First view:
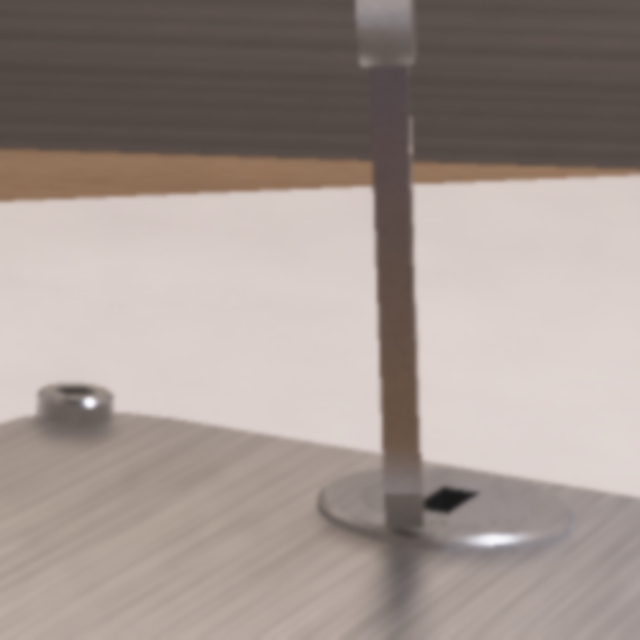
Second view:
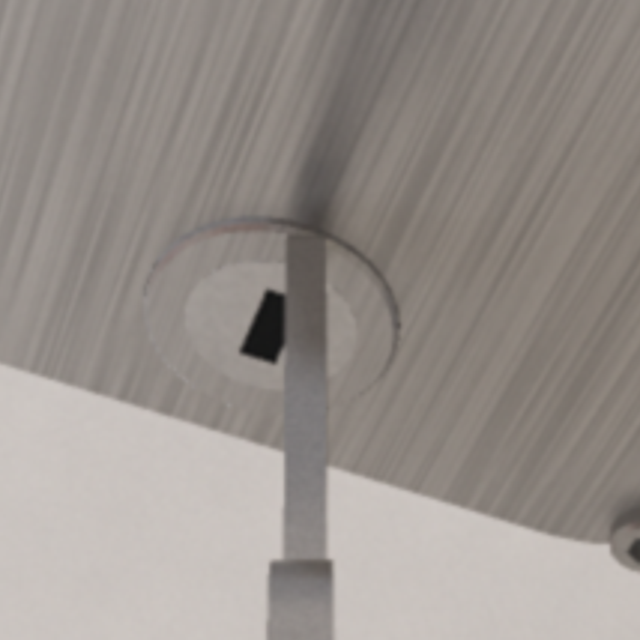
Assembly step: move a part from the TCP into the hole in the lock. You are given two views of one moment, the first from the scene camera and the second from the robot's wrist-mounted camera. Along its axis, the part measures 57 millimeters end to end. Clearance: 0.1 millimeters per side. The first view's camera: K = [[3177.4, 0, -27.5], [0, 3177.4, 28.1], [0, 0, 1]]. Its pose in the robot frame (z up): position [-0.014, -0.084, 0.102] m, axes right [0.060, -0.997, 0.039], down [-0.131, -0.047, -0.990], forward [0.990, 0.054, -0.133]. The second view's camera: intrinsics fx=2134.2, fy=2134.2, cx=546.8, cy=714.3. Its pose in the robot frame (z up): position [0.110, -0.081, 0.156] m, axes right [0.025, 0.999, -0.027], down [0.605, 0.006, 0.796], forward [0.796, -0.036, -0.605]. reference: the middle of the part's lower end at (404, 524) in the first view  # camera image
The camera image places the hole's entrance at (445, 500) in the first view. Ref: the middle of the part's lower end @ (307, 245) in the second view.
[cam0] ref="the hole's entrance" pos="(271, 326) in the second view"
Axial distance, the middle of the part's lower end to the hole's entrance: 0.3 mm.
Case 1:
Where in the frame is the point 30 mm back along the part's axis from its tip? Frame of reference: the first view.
(390, 112)
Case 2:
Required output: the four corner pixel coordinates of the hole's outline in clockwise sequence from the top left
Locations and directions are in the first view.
(410, 508), (443, 486), (480, 493), (448, 515)
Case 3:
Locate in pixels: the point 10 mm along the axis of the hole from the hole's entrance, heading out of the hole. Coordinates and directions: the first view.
(453, 370)
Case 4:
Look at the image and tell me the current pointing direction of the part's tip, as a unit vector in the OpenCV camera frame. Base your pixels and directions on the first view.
[0.04, 1.00, 0.06]
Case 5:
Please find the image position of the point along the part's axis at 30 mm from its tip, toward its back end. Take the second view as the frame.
(306, 578)
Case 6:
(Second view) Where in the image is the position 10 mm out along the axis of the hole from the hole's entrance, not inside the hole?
(256, 422)
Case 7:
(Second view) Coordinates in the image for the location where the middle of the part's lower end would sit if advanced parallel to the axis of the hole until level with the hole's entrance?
(307, 242)
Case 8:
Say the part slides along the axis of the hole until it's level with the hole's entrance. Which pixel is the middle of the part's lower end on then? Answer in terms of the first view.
(404, 528)
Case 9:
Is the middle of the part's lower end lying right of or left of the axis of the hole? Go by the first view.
Left
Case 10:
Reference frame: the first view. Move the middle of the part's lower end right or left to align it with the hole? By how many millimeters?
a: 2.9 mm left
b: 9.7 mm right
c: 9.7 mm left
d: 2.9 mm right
d
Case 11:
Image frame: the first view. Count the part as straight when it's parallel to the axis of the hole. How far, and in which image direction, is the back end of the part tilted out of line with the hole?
5° to the left
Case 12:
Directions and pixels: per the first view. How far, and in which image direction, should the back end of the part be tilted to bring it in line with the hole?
5° to the right
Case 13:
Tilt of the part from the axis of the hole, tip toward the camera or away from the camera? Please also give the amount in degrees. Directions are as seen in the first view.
Toward, 3 deg
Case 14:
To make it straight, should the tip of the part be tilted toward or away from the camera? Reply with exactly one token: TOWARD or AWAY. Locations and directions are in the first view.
AWAY
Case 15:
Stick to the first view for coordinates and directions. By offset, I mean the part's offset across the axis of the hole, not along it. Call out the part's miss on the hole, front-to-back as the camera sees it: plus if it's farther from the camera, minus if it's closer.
-8.4 mm
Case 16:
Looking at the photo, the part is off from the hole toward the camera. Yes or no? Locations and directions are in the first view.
Yes
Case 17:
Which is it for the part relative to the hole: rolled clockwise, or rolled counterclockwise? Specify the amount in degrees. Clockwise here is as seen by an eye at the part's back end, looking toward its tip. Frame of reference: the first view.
Counterclockwise, 20 deg
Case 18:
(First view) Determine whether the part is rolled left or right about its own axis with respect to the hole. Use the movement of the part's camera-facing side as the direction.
Right
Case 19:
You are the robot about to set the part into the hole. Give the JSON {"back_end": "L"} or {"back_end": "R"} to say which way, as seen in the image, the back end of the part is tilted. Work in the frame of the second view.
{"back_end": "R"}
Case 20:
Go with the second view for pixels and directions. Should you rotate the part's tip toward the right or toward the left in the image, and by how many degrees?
Toward the right, 6°
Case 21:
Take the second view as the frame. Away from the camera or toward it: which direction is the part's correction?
Away from the camera.
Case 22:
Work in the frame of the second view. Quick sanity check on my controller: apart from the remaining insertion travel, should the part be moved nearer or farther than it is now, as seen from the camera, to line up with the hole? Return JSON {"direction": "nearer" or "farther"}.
{"direction": "farther"}
